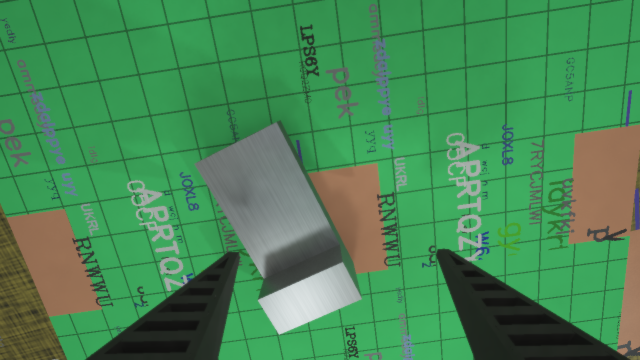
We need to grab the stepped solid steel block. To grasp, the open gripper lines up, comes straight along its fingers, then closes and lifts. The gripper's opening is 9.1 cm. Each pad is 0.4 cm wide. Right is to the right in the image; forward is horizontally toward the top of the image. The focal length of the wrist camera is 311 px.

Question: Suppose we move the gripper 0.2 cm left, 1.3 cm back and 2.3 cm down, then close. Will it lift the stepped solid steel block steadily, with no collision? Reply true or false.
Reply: false

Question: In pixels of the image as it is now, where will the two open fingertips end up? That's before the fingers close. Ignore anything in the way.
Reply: (247, 255) and (415, 253)

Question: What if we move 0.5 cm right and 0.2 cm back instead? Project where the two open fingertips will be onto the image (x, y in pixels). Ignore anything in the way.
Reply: (249, 259) and (446, 256)

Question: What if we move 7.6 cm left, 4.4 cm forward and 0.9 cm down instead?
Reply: (66, 157) and (270, 155)

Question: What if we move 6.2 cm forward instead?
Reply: (229, 116) and (451, 114)
